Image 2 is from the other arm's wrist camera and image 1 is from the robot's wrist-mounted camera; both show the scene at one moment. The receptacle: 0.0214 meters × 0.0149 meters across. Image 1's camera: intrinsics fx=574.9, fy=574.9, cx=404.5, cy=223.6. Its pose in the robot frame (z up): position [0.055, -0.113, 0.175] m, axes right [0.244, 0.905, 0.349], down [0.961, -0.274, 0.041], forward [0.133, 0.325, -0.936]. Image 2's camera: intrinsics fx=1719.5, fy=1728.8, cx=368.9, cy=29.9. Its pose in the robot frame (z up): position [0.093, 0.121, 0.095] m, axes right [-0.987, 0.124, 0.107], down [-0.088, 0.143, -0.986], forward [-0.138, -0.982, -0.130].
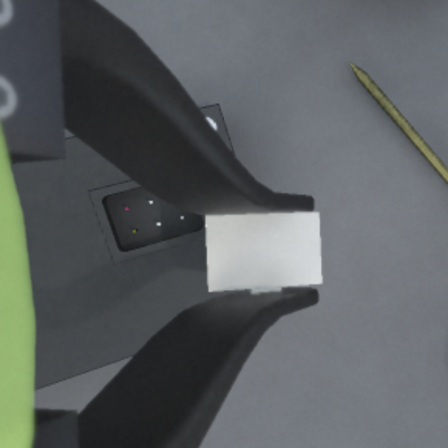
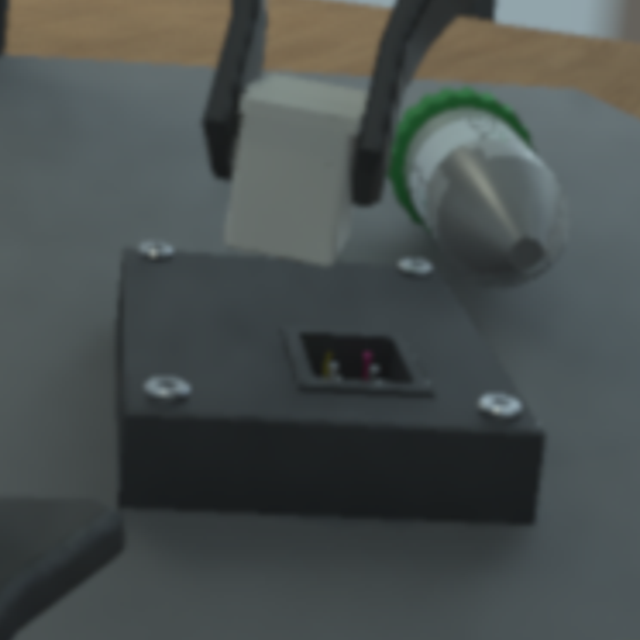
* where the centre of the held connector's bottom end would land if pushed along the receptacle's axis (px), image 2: [272, 399]
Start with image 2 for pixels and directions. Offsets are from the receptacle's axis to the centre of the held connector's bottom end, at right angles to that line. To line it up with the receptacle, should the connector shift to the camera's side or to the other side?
the other side
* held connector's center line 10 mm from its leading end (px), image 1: [260, 249]
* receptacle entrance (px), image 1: [154, 213]
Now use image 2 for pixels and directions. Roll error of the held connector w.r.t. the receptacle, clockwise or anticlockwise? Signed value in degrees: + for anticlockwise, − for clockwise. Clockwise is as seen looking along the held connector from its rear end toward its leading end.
-15
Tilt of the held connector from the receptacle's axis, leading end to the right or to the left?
left
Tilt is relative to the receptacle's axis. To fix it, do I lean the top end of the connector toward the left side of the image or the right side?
Left side
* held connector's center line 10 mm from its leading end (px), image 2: [301, 166]
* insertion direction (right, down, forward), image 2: [-0.11, 0.99, 0.13]
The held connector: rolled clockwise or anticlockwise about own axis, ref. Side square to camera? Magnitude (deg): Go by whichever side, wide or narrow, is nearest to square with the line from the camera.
clockwise, 7 deg
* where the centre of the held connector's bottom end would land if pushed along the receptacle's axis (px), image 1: [247, 241]
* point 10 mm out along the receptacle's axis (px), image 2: [362, 291]
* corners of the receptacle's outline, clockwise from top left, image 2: [297, 330], [392, 336], [416, 384], [313, 378]
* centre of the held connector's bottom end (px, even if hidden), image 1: [256, 248]
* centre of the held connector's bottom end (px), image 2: [288, 238]
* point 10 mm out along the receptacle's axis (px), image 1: [152, 214]
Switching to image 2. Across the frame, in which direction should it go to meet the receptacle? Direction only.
right
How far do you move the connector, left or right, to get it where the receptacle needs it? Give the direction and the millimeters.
11.0 mm right
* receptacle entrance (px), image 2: [354, 356]
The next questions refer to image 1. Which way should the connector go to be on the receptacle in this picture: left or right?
left
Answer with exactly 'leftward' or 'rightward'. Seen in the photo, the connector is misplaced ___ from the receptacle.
rightward
